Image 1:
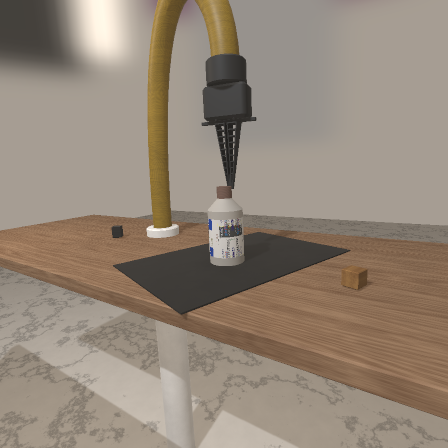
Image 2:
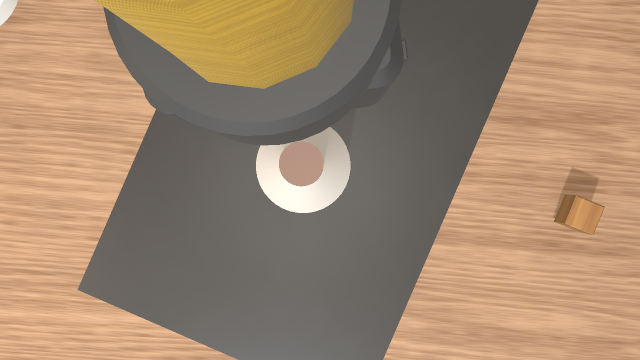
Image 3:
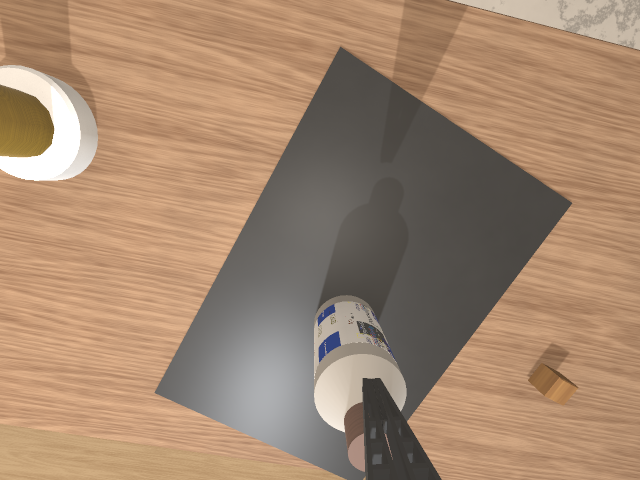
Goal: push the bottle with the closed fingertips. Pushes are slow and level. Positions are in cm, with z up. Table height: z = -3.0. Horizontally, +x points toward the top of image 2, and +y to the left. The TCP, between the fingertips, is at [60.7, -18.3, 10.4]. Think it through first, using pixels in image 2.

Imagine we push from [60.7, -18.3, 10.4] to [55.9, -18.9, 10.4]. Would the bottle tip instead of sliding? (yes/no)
Center of mass: [304, 167]
Path: [293, 105] to [303, 180]
The push is 13.4 cm up, and the edge of the base is 3.3 cm past the center of mass.
Tipping takes table friction over about 0.2, and most tables have more.
Answer: yes
